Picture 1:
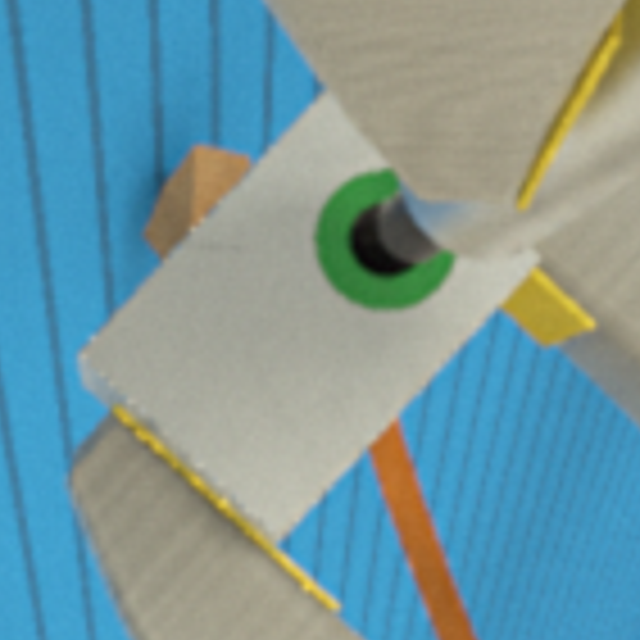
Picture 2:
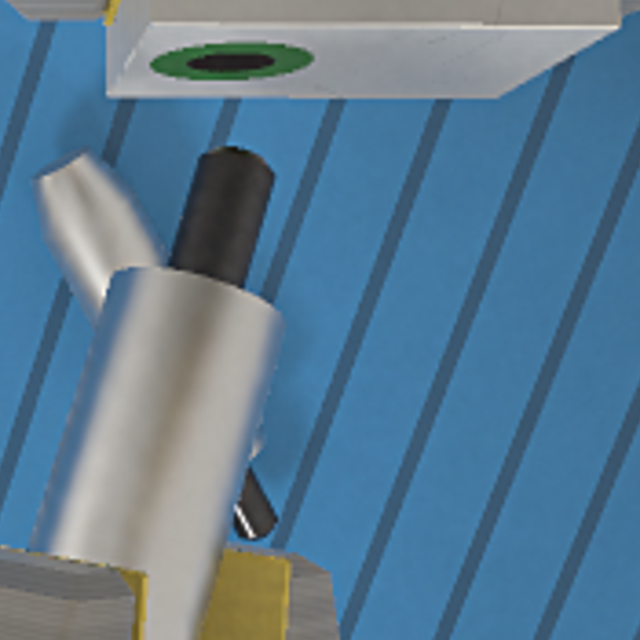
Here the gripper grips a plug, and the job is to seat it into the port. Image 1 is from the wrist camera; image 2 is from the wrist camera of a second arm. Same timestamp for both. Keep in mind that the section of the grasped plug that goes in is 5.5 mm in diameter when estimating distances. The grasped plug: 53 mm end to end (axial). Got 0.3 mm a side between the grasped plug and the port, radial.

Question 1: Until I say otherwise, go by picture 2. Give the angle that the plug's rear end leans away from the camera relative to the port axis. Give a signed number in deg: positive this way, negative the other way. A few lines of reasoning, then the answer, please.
If it were straight, the plug would be seen about 80° from end-on
It's seen about 68° from end-on
Its rear end leans 80 - 68 = 12° nearer to the camera, so its leading end points further from the camera
Final answer: -12

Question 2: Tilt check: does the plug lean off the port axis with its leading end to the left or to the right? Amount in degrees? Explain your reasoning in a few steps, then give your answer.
Leading end at (239, 158)
20 mm back along its center line: (160, 427)
If it were straight, that would be at (243, 446)
The difference has a component of 81.0 px to the left
At about 15.11 px/mm, that's 81.0 / 15.11 = 5.4 mm
Its rear end leans asin(5.4 / 20) = 16° that way, so its leading end points to the right
Final answer: 16° right

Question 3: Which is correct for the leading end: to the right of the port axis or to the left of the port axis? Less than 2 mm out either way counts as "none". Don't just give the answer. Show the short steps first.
Leading end at (239, 158), port at (231, 62)
Gap along the axis ≈ 7.1 mm
Pushed straight in, it lands at (238, 58)
Its miss has a component of 7.6 px to the right
Scale that way ≈ 14.55 px/mm
Offset = 7.6 / 14.55 = 0.5 mm
Final answer: none

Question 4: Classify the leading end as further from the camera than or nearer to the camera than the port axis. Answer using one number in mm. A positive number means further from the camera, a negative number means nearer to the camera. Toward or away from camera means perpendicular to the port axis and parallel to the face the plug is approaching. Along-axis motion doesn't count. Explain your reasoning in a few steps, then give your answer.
Picture 2: leading end at (239, 158), port at (231, 62)
Picture 1: leading end at (406, 231), port at (386, 240)
Let g be the gap along the axis, d the offset away from picture 2's camera, and s the offset to the right in picture 2
s ≈ 0.5 mm
In picture 2 it looks 6.7 mm out along the axis: 0.97 g + 0.23 d = 6.7
In picture 1 it looks 1.0 mm across the axis (right is positive): -1.0 d - 0.06 s = 1.0
Solving: g = 7.2 mm, d = -1.0 mm
Final answer: -1.0
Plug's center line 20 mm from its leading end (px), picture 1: (542, 127)
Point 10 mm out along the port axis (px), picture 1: (402, 208)
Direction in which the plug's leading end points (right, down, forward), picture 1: [-0.32, 0.18, 0.93]
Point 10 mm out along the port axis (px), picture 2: (232, 201)
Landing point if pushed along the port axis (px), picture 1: (395, 252)
